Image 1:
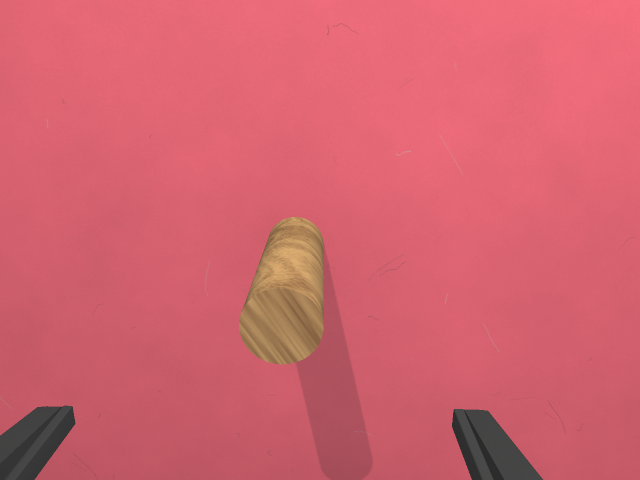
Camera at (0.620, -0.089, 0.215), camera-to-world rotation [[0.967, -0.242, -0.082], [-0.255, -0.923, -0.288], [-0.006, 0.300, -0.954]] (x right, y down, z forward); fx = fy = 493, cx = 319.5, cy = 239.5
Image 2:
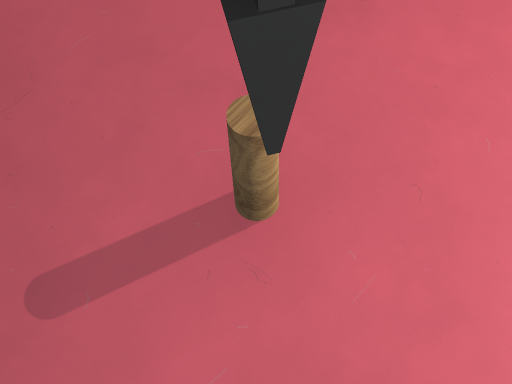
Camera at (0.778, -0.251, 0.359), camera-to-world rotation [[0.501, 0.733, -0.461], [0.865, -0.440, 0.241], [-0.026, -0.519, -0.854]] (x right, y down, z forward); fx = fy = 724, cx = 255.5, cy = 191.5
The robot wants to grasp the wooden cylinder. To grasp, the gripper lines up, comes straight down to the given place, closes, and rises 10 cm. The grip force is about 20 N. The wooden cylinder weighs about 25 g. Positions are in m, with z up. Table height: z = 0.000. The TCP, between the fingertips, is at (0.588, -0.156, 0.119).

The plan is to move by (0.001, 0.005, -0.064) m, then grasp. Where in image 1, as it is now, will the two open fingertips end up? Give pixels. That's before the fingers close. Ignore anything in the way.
(159, 285) and (407, 287)

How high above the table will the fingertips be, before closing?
0.055 m

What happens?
It's held firmly, and lifts cleanly.
